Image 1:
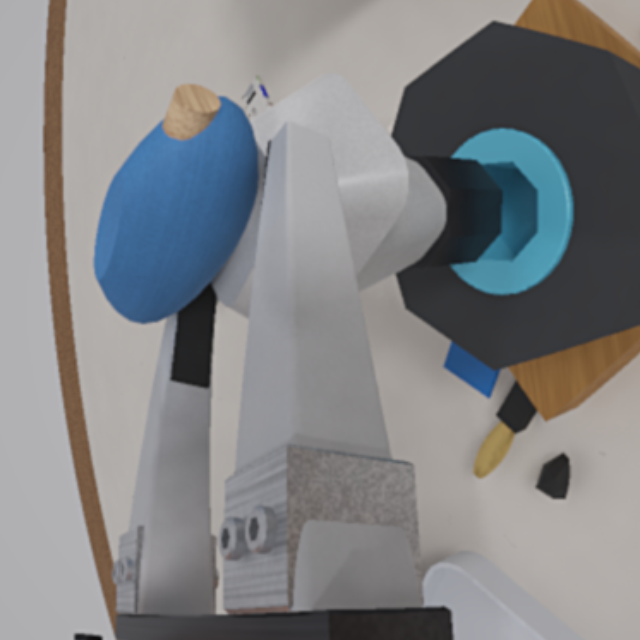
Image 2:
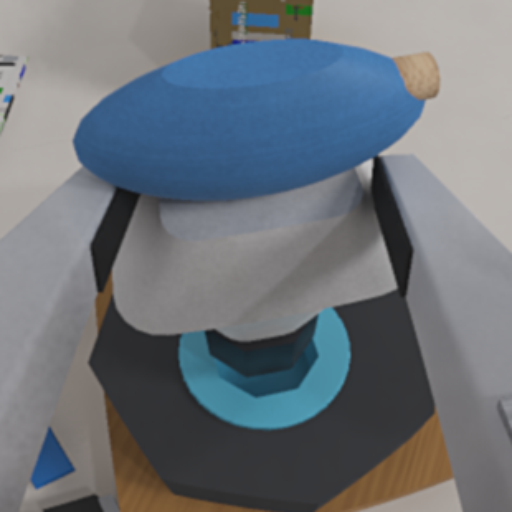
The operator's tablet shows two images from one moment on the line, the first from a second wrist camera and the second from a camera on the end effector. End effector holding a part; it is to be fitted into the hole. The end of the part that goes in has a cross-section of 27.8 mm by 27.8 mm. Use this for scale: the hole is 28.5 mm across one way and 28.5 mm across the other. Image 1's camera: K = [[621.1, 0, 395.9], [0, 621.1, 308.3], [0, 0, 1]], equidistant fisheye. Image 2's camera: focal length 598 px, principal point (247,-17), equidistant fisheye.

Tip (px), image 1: (463,210)
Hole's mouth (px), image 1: (496,211)
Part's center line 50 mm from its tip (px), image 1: (319,215)
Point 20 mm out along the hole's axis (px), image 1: (451,209)
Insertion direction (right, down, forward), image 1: [0.71, -0.10, 0.70]
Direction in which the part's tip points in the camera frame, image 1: [0.71, -0.13, 0.69]
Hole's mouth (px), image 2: (264,349)
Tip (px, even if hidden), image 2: (258,329)
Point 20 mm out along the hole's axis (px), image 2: (266,321)
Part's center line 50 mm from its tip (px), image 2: (257,238)
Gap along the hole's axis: 12.0 mm
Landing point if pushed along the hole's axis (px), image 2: (257,345)
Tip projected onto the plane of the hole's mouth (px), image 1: (489,211)

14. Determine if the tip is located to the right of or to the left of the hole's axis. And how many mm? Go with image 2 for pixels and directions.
Left, 2.1 mm

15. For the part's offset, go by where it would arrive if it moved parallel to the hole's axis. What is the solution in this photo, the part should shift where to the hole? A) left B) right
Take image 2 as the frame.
B

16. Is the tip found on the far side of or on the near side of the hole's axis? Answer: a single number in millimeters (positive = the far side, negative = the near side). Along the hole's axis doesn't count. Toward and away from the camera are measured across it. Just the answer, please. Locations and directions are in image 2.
1.3

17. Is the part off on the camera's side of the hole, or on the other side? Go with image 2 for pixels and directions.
the other side

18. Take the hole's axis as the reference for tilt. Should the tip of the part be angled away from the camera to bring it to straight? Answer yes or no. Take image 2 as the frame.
no
